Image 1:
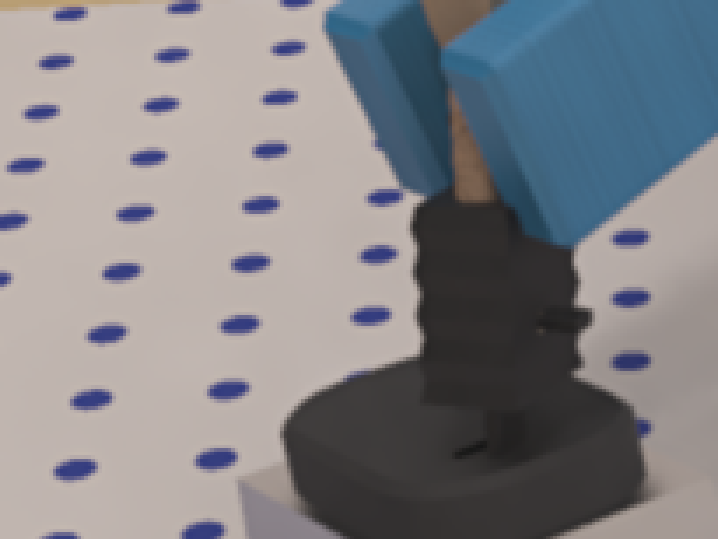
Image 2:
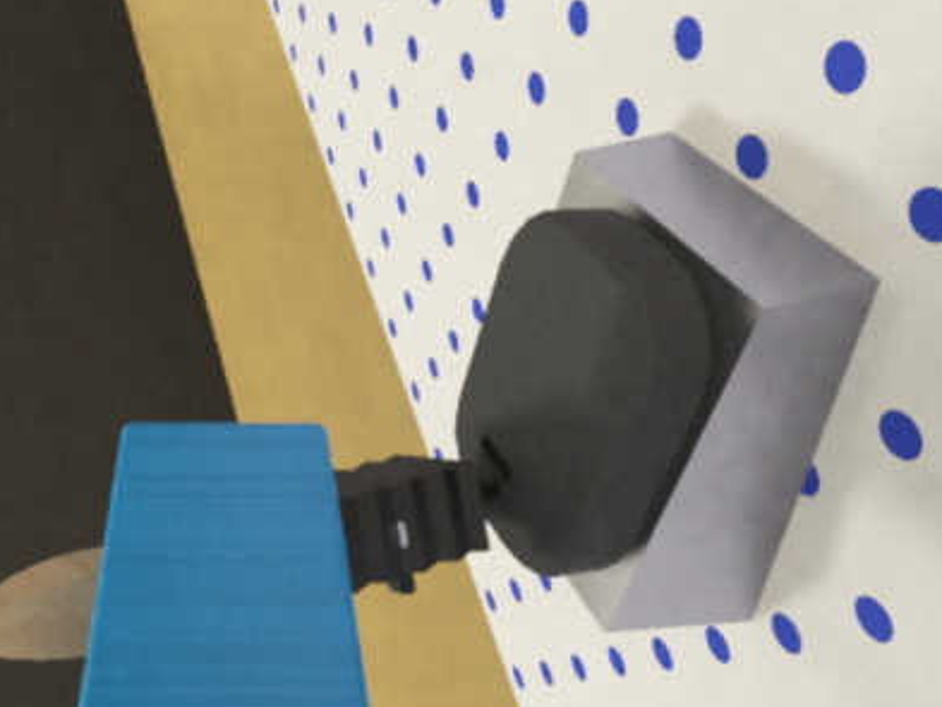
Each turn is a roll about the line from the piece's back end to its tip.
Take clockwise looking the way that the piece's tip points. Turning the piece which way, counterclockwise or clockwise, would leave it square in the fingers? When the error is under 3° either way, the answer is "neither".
Clockwise
